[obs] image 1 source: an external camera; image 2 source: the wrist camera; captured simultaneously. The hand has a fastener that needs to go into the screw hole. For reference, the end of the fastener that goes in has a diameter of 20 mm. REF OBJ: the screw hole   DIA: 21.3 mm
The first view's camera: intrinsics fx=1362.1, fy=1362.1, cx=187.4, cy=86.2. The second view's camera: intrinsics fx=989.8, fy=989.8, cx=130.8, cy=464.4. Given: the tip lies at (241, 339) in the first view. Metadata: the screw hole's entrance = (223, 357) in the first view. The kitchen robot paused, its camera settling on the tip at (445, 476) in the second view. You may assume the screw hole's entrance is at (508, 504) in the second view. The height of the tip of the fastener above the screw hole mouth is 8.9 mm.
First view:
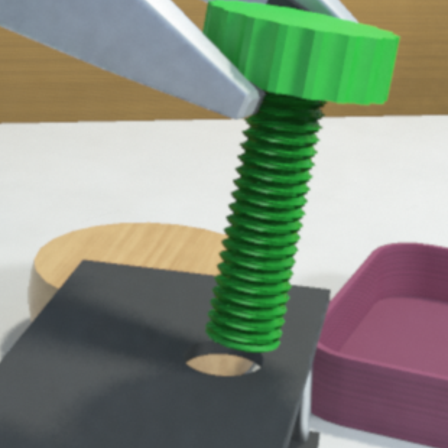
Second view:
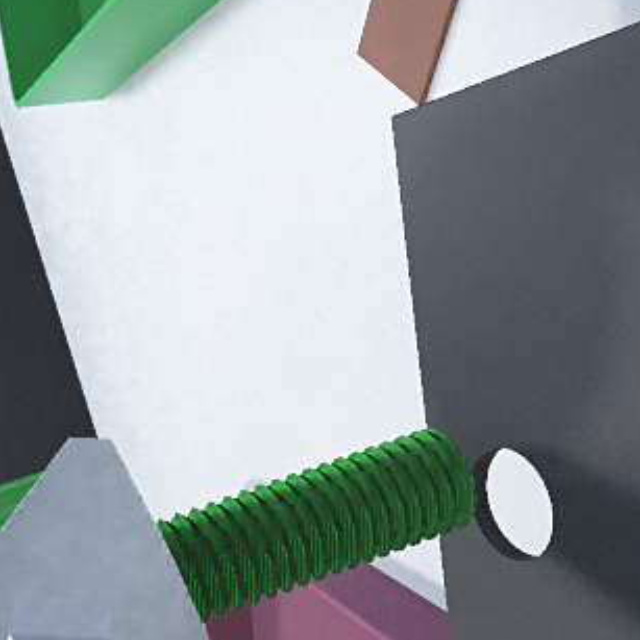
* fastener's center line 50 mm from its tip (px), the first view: (278, 150)
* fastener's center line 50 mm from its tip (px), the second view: (197, 565)
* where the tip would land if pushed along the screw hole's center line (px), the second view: (484, 466)
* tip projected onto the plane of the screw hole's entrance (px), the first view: (240, 371)

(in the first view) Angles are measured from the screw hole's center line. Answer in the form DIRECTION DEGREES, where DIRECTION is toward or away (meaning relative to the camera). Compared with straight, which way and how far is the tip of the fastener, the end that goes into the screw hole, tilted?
toward 6

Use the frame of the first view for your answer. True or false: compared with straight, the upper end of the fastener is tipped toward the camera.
False

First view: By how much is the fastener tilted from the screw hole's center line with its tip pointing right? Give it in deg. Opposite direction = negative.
-7

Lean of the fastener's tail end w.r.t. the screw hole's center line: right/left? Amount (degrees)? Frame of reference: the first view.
right, 7 degrees

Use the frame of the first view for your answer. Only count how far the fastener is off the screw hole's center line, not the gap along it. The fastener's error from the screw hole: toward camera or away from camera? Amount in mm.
Toward camera, 7.4 mm.

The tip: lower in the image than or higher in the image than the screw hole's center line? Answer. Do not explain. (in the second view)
higher

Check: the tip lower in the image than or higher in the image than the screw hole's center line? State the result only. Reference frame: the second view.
higher
